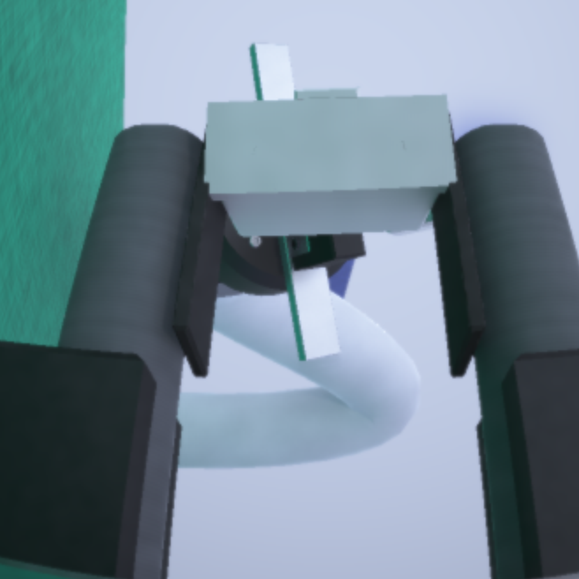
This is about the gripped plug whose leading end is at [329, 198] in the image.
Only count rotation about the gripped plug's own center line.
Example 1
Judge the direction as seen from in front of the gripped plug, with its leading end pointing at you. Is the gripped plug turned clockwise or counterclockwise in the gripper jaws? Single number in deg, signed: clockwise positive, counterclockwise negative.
2
